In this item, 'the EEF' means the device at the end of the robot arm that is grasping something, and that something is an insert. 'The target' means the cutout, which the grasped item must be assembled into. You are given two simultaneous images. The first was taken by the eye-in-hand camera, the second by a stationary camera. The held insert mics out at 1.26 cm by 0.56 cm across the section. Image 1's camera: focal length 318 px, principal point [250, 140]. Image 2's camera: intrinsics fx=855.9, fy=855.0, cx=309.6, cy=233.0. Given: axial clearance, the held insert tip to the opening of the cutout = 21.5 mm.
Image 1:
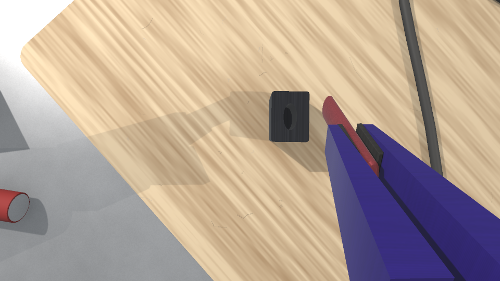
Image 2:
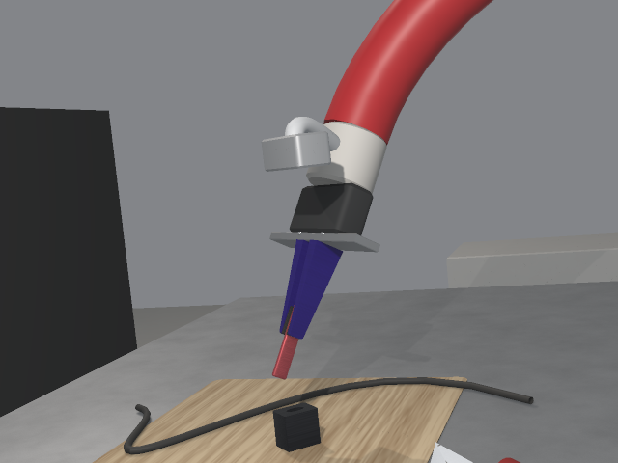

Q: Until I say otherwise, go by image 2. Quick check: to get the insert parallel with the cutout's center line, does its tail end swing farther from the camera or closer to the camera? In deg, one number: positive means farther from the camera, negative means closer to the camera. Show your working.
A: If it were straight, the insert would be seen about 75° from end-on
It's seen about 90° from end-on
Its tail end leans 90 - 75 = 15° farther from the camera, so its tip points closer to the camera
=> -15
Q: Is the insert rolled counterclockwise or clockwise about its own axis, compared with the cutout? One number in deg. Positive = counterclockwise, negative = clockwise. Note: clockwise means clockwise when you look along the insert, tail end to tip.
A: +1
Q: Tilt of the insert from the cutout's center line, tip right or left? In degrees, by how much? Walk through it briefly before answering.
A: Tip at [278, 377]
30 mm back along its center line: [291, 339]
If it were straight, that would be at [274, 338]
The difference has a component of 16.3 px right
At about 1.34 px/mm, that's 16.3 / 1.34 = 12.2 mm
Its tail end leans asin(12.2 / 30) = 24° that way, so its tip points left
=> left, 24°
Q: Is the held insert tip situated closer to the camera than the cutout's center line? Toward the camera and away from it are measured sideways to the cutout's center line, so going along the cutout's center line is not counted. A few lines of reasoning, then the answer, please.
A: Tip at [278, 377], cutout at [295, 409]
Gap along the axis ≈ 21.5 mm
Pushed straight in, it lands at [281, 406]
Its miss has a component of 4.9 px farther from the camera
Scale that way ≈ 0.39 px/mm
Offset = 4.9 / 0.39 = 12.6 mm
=> no
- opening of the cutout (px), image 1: [290, 116]
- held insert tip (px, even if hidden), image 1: [327, 107]
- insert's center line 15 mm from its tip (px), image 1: [335, 120]
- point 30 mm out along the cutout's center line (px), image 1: [297, 112]
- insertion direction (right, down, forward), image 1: [0.01, -0.01, 1.00]
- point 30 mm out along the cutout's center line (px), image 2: [290, 369]
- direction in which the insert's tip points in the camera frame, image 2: [-0.30, 0.94, -0.17]
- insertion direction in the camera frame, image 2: [0.10, 0.99, 0.09]
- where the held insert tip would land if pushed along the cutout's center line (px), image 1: [318, 111]
